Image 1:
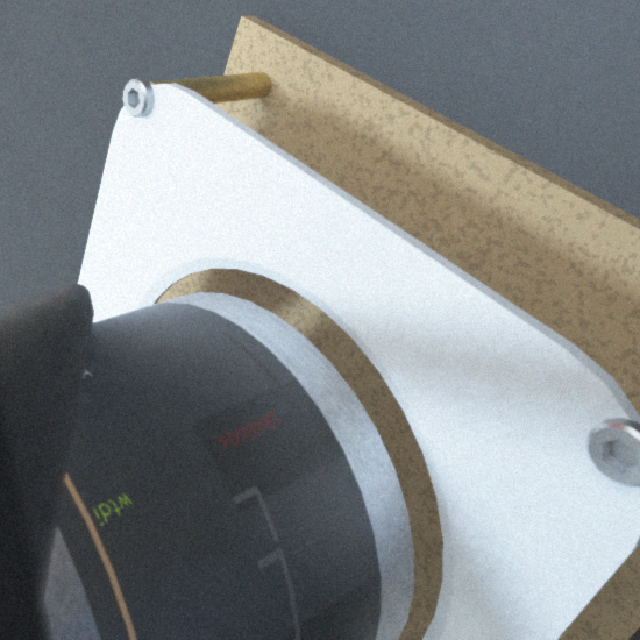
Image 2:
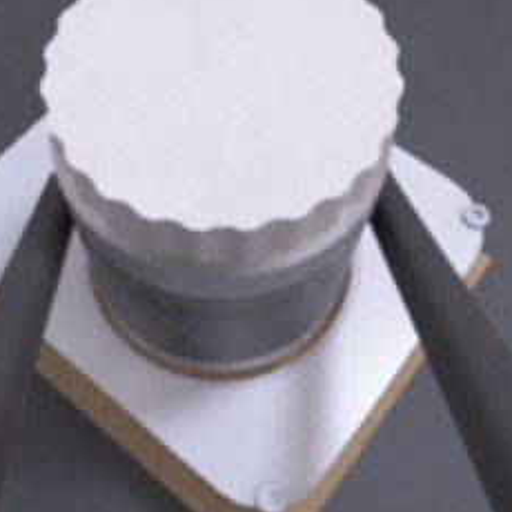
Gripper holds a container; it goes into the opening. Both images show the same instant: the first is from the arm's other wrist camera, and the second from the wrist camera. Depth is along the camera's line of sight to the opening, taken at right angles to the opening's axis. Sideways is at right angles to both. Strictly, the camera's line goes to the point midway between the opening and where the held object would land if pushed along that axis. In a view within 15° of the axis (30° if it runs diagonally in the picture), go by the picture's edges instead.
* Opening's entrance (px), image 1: [250, 466]
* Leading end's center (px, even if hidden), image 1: [250, 473]
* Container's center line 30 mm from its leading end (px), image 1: [98, 550]
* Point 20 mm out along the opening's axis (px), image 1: [155, 513]
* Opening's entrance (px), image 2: [219, 246]
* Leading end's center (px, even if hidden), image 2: [218, 250]
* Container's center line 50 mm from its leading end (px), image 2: [220, 142]
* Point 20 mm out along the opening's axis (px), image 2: [220, 210]
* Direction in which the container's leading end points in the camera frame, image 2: [0.02, 0.48, 0.88]
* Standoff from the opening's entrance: 2 mm
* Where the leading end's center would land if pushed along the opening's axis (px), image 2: [218, 252]
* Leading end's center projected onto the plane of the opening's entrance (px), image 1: [257, 469]

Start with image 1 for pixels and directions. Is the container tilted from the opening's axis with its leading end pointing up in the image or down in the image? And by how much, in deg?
0 degrees

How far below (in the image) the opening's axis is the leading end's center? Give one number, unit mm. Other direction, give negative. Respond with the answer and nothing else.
1

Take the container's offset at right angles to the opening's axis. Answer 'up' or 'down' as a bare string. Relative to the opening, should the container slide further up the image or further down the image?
up

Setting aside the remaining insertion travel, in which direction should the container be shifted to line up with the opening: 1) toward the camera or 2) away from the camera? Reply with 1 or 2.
2
